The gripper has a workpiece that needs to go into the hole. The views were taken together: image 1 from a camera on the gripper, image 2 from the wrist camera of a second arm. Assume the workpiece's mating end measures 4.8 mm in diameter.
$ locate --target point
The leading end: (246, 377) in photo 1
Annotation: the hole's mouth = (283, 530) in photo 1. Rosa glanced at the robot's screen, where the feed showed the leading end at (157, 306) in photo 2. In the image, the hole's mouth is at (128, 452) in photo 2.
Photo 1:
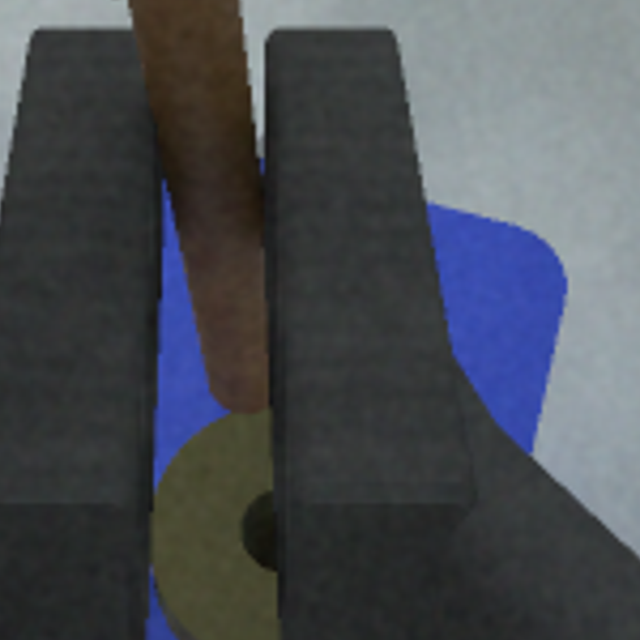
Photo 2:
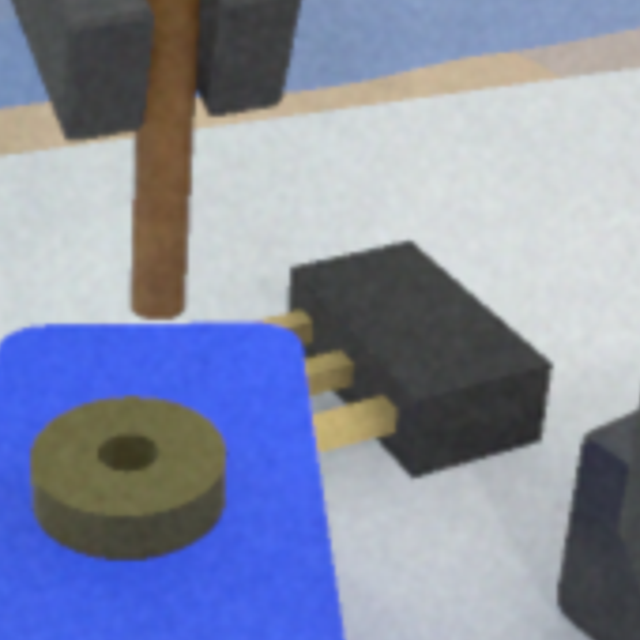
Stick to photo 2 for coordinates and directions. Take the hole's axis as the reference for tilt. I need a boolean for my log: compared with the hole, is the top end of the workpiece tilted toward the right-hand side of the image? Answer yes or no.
yes
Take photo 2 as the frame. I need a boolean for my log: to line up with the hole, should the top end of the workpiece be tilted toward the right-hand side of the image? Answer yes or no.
no
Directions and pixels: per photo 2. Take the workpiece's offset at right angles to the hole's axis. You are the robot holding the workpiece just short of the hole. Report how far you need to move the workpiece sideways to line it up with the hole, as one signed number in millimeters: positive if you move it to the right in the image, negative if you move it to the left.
-3.0 mm
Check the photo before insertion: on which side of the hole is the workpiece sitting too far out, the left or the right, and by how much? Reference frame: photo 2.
The right, 3.0 mm
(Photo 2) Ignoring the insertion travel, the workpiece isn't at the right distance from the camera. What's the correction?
Move it farther from the camera.
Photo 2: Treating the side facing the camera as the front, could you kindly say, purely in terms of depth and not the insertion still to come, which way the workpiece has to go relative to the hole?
Toward the back
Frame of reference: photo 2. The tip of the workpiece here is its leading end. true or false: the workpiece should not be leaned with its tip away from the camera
false
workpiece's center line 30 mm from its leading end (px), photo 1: (202, 110)
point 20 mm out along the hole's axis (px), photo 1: (283, 405)
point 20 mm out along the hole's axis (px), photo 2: (122, 267)
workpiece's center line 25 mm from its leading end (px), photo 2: (168, 29)
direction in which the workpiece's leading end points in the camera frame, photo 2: [-0.05, 0.87, 0.49]
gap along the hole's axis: 17.3 mm
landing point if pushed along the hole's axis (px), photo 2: (160, 466)
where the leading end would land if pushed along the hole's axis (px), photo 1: (250, 486)
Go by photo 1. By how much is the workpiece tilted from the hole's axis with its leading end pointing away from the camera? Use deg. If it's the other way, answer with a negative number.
1
